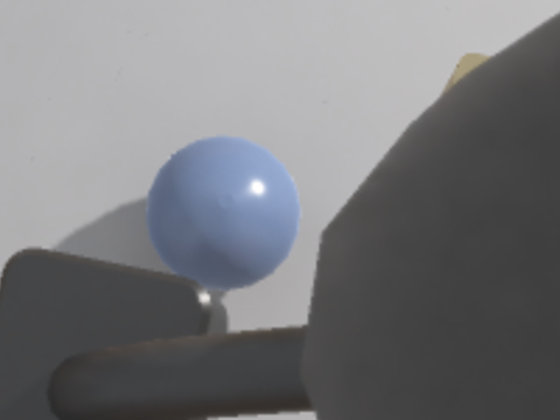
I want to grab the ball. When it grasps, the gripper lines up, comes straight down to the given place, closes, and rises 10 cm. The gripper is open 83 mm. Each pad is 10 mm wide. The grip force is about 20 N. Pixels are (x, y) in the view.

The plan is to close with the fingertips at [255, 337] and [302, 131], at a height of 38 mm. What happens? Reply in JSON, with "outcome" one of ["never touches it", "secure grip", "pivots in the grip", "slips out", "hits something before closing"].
{"outcome": "slips out"}
